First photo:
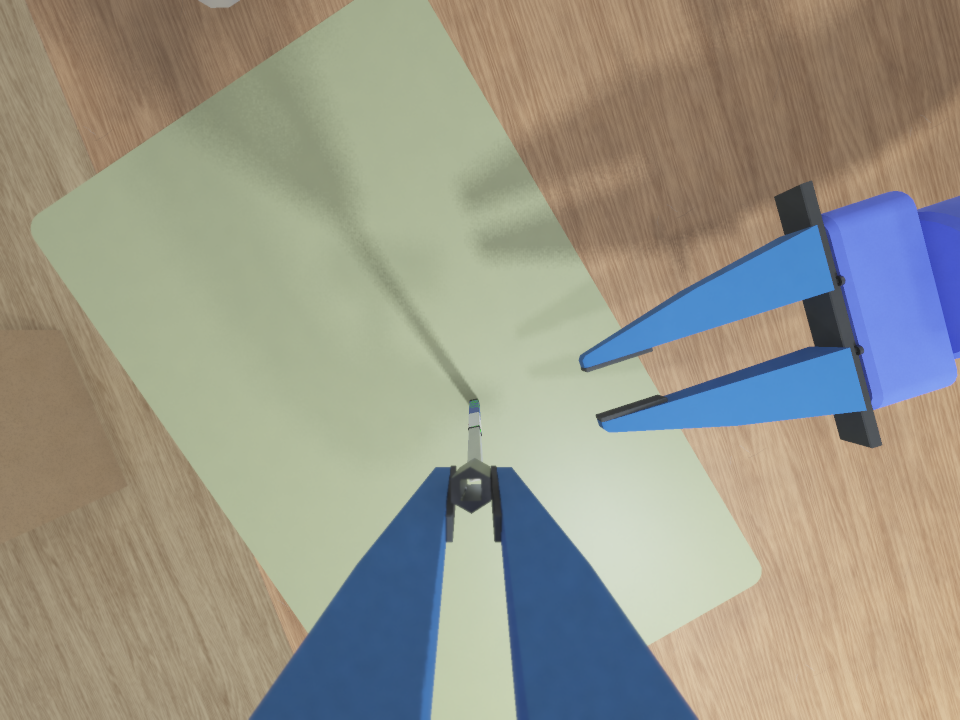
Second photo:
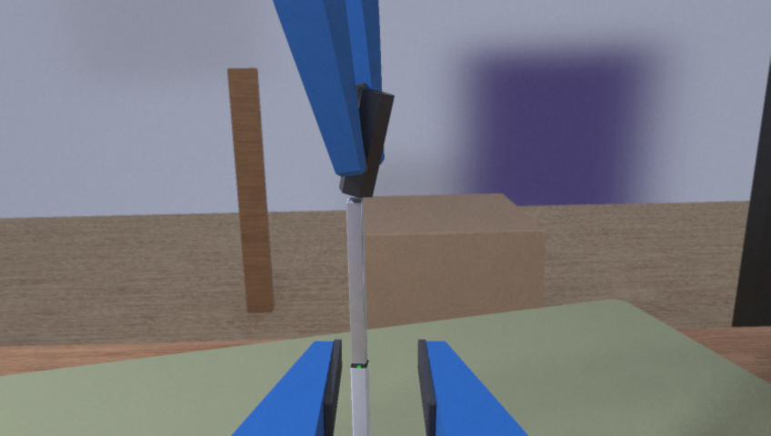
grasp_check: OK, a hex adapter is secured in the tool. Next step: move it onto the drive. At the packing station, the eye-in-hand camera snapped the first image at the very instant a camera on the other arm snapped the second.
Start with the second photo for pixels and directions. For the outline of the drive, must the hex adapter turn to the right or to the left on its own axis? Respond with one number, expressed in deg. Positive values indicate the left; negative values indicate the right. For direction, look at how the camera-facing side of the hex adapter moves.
-10
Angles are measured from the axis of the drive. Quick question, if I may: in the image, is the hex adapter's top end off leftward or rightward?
It is off 13° rightward.
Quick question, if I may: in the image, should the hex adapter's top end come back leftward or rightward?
It should come back 13° leftward.
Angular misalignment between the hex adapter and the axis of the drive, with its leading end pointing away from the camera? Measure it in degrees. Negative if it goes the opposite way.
3
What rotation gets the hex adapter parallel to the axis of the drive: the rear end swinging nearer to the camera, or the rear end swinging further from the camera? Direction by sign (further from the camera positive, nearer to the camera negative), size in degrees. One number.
3
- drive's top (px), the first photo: (475, 474)
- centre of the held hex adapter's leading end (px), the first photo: (475, 475)
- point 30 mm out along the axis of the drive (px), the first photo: (475, 504)
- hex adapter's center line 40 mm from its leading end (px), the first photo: (470, 489)
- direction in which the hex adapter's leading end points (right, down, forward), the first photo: [0.04, 0.14, 0.99]
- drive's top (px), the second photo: (354, 198)
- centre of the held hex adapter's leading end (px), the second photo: (355, 192)
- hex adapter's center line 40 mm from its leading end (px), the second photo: (376, 94)
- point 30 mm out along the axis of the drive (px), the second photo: (352, 123)
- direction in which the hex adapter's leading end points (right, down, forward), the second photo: [-0.21, 0.94, 0.27]
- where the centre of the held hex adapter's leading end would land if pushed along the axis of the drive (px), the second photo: (355, 198)
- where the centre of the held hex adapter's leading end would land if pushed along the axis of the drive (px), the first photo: (475, 474)
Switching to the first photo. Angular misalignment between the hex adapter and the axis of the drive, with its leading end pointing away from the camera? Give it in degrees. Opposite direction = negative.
13
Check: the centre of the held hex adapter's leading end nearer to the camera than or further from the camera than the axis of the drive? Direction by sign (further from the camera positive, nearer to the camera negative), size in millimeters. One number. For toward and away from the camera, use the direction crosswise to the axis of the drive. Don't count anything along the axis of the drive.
-0.3
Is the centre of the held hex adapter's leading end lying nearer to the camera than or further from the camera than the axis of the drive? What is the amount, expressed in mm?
nearer, 0.3 mm
